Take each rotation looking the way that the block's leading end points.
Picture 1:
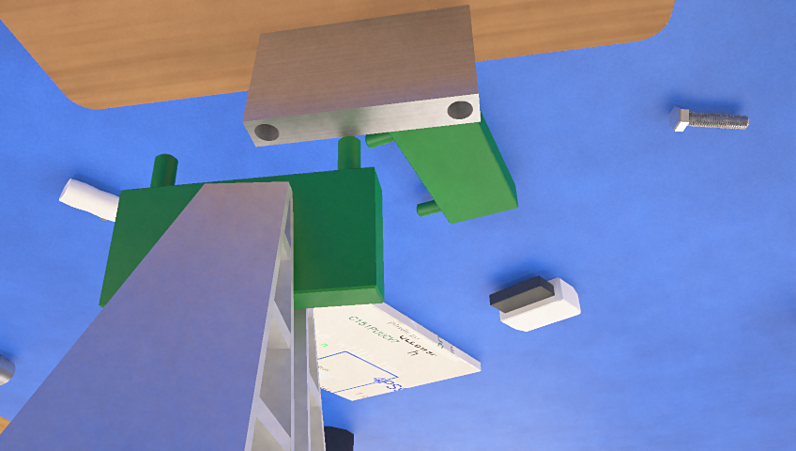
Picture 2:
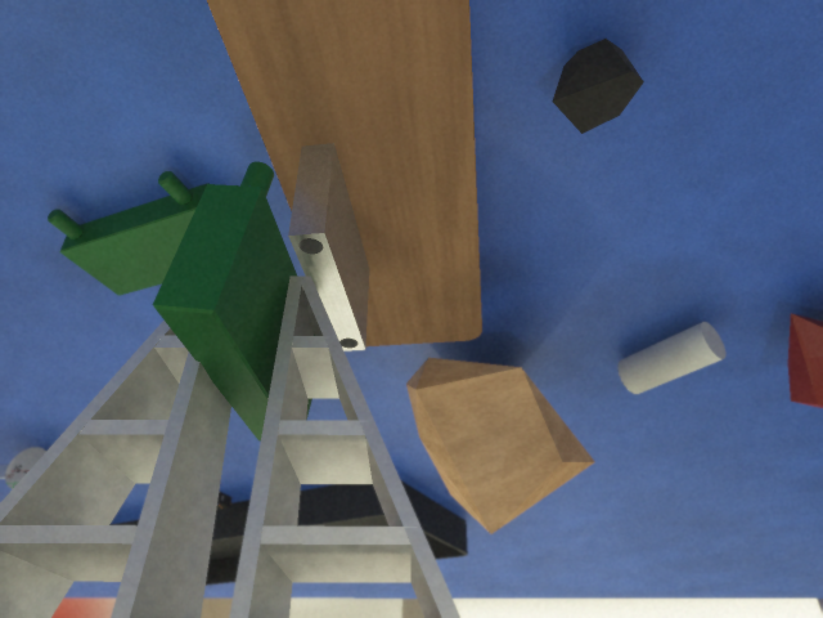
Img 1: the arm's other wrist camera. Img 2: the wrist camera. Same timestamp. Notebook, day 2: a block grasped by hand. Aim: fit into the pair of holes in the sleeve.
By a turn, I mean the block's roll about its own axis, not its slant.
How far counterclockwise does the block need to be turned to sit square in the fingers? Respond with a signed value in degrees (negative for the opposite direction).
-5

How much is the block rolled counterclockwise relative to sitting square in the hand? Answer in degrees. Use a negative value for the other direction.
5
